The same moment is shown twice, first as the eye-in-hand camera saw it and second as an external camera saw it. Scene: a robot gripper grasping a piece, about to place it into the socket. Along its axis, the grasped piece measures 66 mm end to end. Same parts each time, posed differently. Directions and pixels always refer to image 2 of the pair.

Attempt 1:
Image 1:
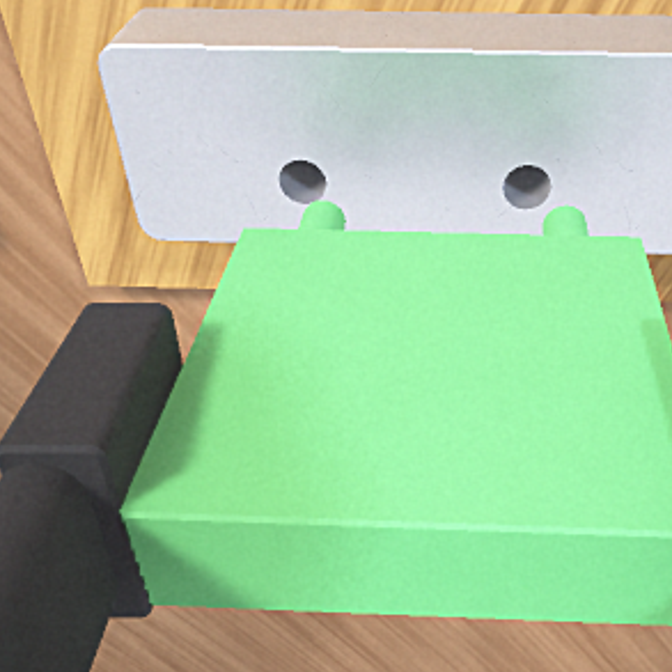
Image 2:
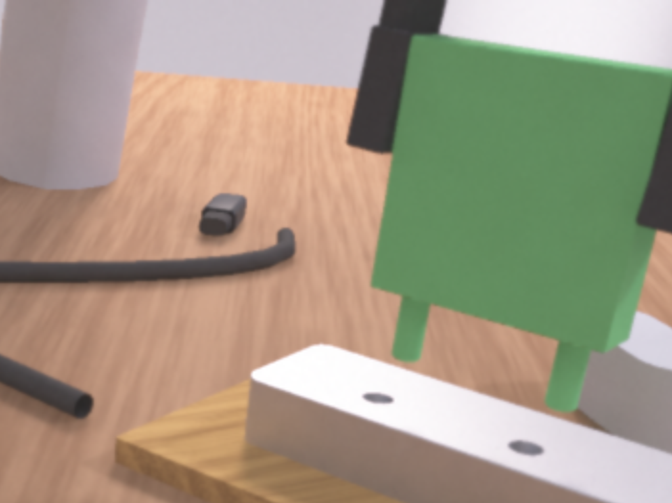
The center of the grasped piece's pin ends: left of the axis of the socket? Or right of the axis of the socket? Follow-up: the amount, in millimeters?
right, 5 mm
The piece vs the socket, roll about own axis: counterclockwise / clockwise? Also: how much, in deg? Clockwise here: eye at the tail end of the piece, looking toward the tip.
0.0°
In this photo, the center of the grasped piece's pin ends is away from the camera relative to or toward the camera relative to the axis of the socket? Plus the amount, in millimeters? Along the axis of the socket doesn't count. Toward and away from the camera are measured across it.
toward, 2 mm
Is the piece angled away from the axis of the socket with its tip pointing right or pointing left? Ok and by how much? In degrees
left, 1.2°
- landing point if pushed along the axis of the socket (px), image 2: (470, 429)
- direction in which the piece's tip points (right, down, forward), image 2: [-0.09, 0.91, 0.40]

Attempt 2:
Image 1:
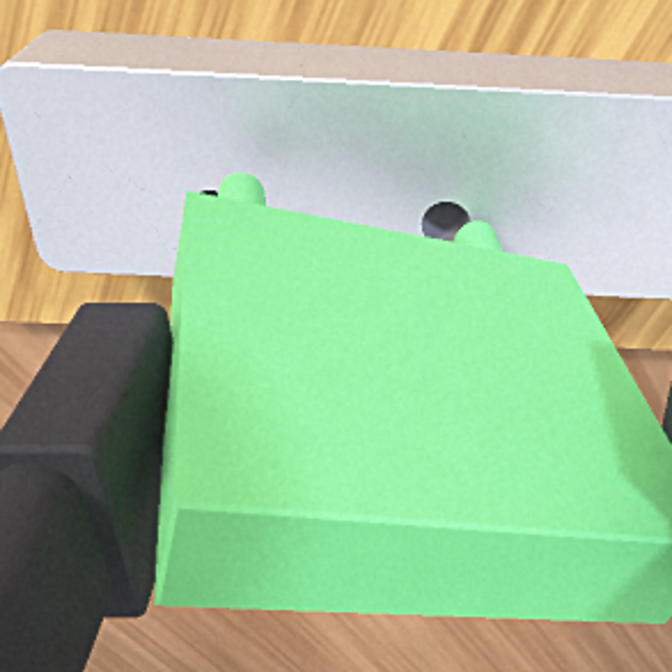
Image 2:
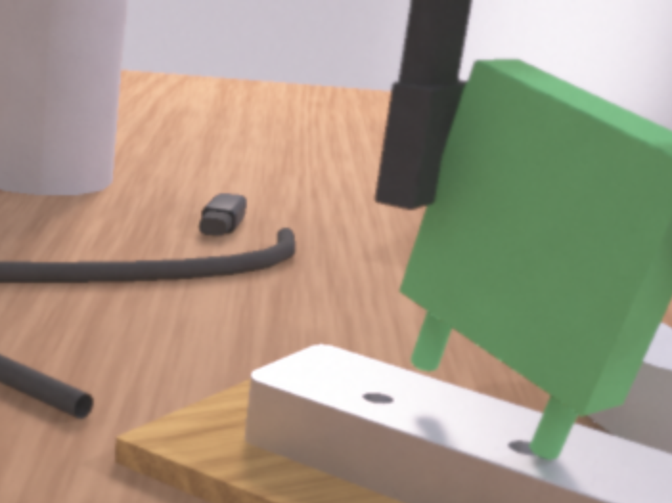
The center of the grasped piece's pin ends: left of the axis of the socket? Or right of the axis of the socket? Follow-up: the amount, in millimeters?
right, 6 mm
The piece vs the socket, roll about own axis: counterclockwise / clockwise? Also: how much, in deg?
clockwise, 14.7°
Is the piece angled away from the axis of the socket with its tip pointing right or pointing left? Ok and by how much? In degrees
left, 9.0°
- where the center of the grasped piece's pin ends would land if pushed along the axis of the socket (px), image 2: (477, 425)
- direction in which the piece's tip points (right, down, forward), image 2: [-0.17, 0.81, 0.56]
